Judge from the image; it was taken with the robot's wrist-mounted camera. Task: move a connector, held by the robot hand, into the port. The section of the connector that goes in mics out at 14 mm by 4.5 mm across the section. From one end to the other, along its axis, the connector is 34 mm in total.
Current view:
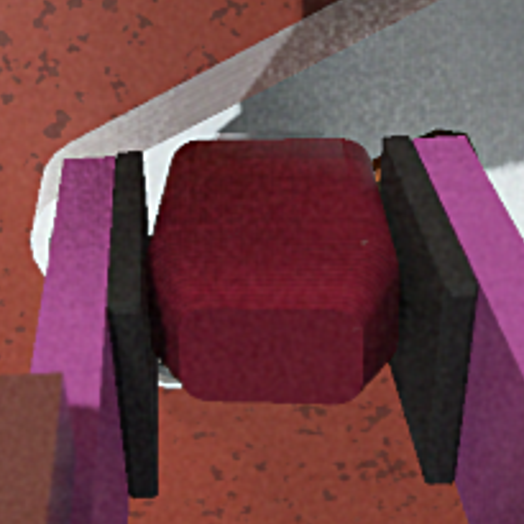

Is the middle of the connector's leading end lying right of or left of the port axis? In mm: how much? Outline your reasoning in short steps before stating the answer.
Tip at (269, 152), port at (401, 169)
Gap along the axis ≈ 3.3 mm
Pushed straight in, it lands at (266, 135)
Its miss has a component of 117.8 px left
Scale that way ≈ 10.01 px/mm
Offset = 117.8 / 10.01 = 11.8 mm
Final answer: 11.8 mm left
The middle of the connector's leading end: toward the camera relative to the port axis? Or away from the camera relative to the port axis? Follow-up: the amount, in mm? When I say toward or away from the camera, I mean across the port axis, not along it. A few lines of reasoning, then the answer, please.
Tip at (269, 152), port at (401, 169)
Gap along the axis ≈ 3.3 mm
Pushed straight in, it lands at (266, 135)
Its miss has a component of 71.3 px toward the camera
Scale that way ≈ 8.27 px/mm
Offset = 71.3 / 8.27 = 8.6 mm
Final answer: 8.6 mm toward
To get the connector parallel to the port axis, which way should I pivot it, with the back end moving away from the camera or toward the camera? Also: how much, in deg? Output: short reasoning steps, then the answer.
If it were straight, the connector would be seen about 33° from end-on
It's seen about 22° from end-on
Its back end leans 33 - 22 = 11° toward the camera, so its tip points away from the camera
Final answer: 11 degrees away
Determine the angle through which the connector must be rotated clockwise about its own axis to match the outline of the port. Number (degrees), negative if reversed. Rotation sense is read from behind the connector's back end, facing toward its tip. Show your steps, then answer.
Across its tip, its midline runs from (198, 153) to (343, 152)
Matched to the port, that would run from (207, 183) to (335, 120)
So it's rolled about 27° clockwise
Final answer: -27
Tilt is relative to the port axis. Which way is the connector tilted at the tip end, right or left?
Right
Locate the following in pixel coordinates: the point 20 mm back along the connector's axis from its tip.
(270, 250)
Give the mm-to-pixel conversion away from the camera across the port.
8.0
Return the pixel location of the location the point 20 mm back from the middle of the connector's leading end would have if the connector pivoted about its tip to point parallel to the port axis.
(298, 290)
